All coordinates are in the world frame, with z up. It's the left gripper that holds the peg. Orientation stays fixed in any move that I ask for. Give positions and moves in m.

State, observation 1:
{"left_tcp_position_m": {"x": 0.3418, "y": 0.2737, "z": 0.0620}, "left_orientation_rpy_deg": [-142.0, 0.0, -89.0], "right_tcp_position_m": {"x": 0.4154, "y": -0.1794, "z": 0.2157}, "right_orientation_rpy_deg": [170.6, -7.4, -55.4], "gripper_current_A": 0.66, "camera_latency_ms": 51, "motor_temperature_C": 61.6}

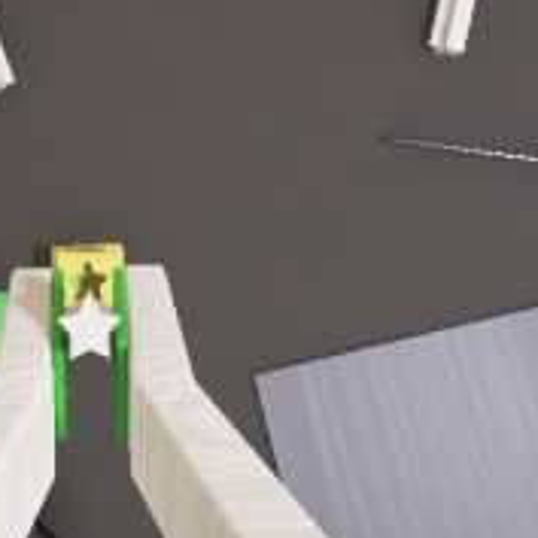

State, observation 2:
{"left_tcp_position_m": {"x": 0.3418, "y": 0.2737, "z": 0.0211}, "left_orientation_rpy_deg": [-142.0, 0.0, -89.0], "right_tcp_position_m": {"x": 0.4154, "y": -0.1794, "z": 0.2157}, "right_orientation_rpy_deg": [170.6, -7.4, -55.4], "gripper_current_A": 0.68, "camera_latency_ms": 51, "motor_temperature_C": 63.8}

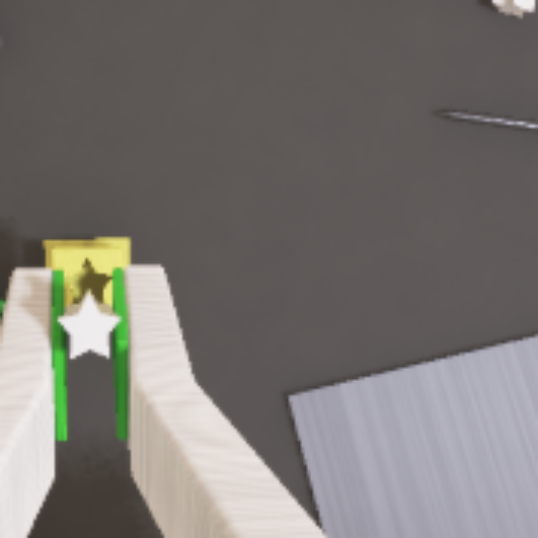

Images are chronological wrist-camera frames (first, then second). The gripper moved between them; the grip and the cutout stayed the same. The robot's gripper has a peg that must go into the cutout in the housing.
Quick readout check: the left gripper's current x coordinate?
0.3418 m
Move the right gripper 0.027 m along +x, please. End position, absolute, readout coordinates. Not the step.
{"x": 0.4424, "y": -0.1794, "z": 0.2157}
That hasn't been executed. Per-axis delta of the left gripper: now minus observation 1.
{"x": 0.0000, "y": 0.0000, "z": -0.0409}
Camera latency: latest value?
51 ms
